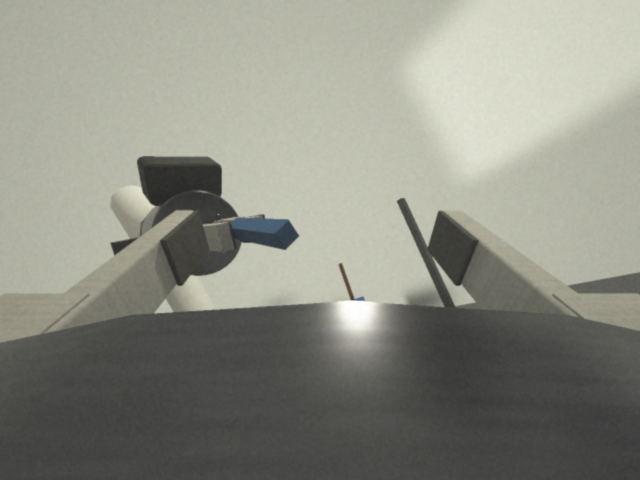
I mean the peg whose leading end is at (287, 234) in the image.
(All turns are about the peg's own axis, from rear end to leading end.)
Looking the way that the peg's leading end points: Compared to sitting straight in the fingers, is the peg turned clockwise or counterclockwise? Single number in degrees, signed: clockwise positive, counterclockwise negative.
28
